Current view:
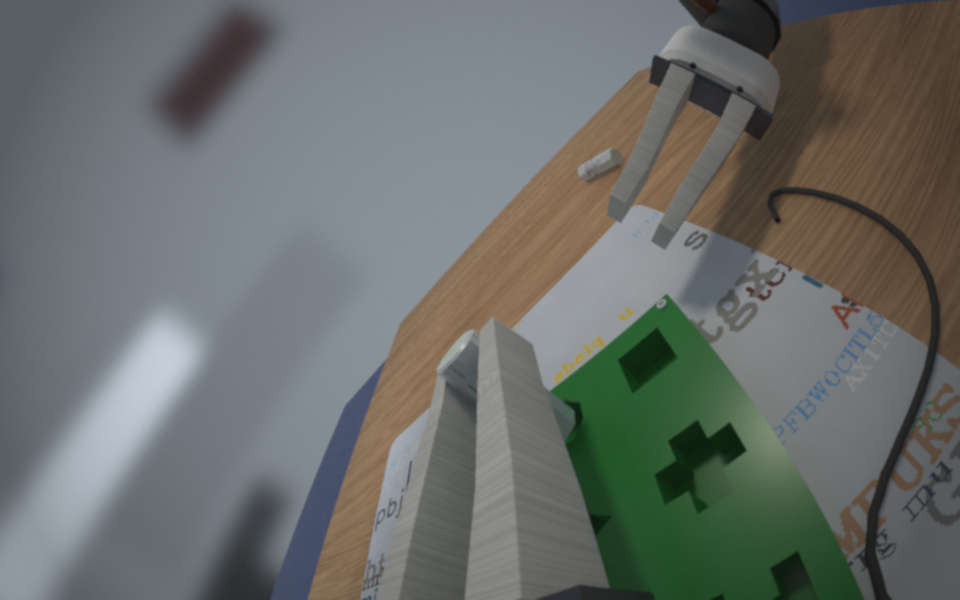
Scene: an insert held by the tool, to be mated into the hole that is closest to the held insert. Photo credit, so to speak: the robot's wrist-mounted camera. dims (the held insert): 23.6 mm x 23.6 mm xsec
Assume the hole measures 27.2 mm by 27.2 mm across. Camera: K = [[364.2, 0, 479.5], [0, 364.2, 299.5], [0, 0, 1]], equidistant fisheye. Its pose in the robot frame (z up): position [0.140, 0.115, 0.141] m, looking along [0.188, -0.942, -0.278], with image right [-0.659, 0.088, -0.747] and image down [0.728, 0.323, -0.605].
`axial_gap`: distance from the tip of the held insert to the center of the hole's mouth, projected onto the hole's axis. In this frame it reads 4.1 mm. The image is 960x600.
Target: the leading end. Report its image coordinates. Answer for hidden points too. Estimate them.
x=558, y=432

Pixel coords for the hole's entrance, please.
x=559, y=424

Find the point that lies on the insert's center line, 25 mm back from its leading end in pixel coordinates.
x=520, y=403

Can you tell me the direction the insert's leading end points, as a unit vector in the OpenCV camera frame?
[0.76, 0.64, 0.11]

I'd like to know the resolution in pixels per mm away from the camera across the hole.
1.2

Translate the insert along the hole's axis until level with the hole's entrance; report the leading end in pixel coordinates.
x=563, y=435

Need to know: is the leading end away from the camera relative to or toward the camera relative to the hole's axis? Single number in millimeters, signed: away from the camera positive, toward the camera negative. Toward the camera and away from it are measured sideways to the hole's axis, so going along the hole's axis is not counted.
-8.0

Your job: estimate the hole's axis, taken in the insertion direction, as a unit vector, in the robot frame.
[0.00, 0.00, -1.00]

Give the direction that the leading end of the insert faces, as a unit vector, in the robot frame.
[-0.01, 0.17, -0.99]

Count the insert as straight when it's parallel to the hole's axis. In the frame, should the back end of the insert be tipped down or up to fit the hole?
down

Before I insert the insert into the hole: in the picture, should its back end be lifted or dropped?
Dropped

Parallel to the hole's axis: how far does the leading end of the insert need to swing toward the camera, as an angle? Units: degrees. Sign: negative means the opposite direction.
-9

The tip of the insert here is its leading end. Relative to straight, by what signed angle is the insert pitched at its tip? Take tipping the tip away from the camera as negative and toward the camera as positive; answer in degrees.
+9°

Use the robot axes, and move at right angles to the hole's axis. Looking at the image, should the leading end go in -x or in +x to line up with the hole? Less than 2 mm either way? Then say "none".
none
